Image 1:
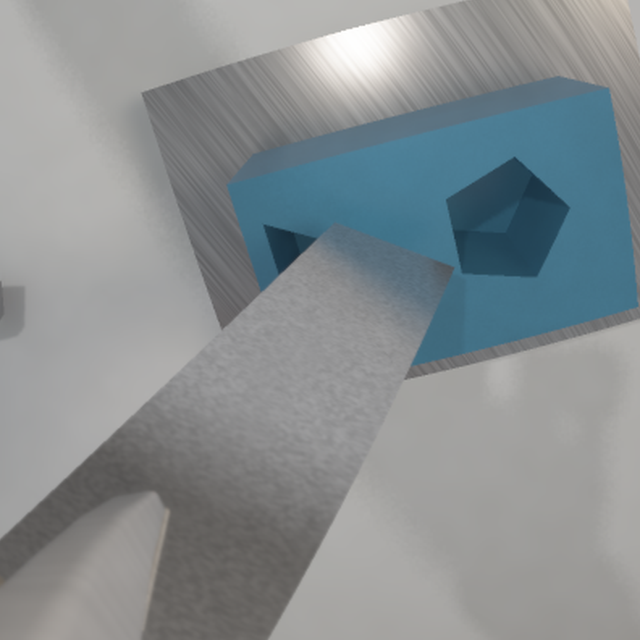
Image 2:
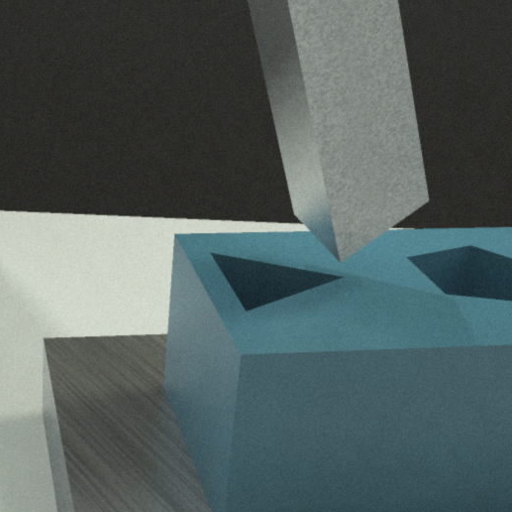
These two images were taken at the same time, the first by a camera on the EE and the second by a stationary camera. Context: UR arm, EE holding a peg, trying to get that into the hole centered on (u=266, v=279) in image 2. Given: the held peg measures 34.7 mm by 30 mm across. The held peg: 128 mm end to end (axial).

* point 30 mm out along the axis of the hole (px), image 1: (305, 313)
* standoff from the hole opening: 14.8 mm
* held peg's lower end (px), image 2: (353, 224)
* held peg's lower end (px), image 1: (384, 276)
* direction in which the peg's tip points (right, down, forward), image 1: [0.39, -0.33, 0.86]
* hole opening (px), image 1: (313, 271)
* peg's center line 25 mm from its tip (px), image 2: (335, 132)
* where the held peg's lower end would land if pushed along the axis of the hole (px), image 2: (345, 278)
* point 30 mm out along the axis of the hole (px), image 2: (279, 166)
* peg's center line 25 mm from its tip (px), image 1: (356, 317)
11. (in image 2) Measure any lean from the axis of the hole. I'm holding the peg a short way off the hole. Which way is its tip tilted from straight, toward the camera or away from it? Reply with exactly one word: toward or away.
away
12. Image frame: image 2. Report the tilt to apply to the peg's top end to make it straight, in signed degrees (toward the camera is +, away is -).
-6°
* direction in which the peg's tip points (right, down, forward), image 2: [0.28, 0.87, 0.40]
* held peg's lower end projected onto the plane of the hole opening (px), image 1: (382, 258)
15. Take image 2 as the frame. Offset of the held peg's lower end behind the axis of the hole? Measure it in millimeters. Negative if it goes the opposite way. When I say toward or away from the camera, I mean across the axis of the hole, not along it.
6.9
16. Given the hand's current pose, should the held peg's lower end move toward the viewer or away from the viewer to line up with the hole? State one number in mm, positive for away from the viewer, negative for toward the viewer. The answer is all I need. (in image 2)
-6.9
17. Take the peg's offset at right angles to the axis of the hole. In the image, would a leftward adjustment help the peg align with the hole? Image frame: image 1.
Yes
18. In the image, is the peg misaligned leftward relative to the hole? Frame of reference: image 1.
No
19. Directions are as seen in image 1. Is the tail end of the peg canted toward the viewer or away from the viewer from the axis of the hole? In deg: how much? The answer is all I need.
4 deg away
